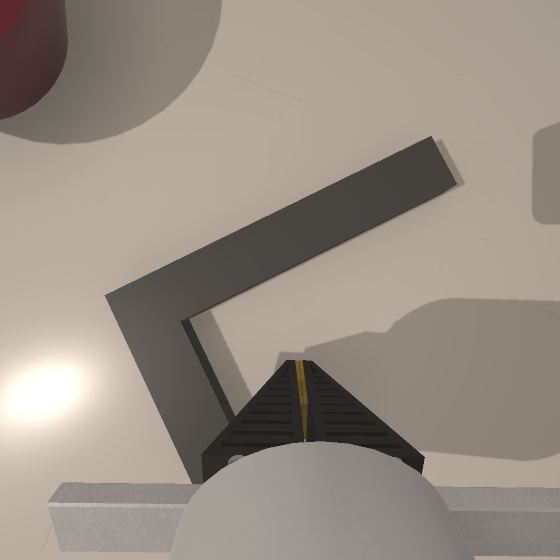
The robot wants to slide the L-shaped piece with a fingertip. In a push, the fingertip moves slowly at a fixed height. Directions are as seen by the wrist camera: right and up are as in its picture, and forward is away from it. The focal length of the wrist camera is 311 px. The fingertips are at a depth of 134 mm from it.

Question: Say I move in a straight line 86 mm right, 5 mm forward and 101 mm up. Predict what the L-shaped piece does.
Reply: It slides along with almost no turn.
